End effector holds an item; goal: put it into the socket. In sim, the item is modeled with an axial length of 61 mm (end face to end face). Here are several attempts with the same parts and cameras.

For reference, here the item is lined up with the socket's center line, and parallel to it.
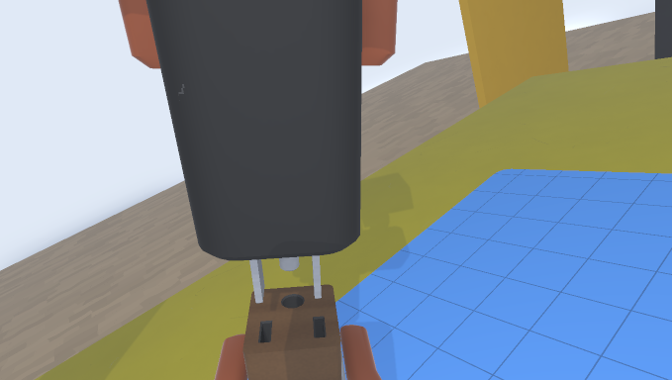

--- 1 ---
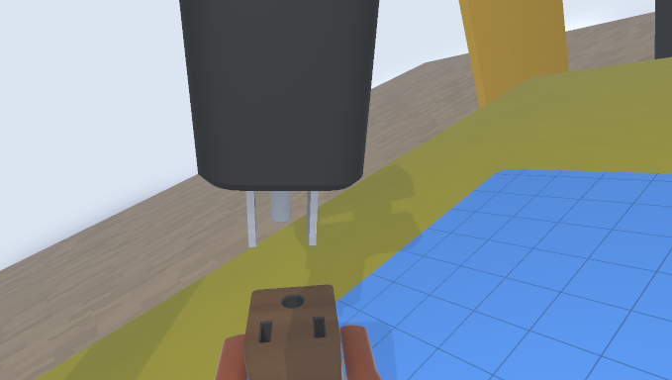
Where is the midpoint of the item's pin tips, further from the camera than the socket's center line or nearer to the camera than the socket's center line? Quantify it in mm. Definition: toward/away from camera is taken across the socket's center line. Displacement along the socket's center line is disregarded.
Further, 4.5 mm
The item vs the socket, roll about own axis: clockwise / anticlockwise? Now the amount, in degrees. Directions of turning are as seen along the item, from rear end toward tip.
Anticlockwise, 4°
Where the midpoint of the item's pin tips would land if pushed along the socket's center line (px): (288,304)
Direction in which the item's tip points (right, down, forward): [-0.08, 0.88, 0.47]
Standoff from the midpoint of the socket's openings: 21.6 mm
